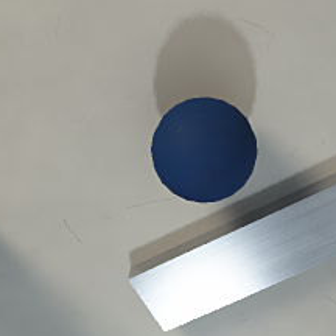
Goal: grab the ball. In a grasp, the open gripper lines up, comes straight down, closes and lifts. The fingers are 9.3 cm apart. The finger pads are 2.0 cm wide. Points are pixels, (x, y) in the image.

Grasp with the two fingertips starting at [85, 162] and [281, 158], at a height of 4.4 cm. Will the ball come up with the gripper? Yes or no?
No
